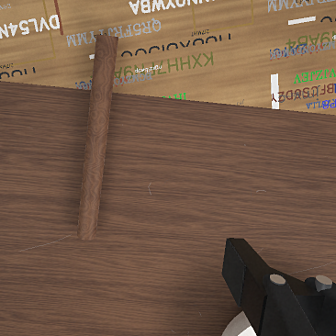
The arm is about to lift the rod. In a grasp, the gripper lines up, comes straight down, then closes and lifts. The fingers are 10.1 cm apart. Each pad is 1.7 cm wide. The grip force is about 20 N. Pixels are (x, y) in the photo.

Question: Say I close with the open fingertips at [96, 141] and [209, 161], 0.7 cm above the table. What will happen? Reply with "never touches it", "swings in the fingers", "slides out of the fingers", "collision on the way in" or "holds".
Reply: collision on the way in
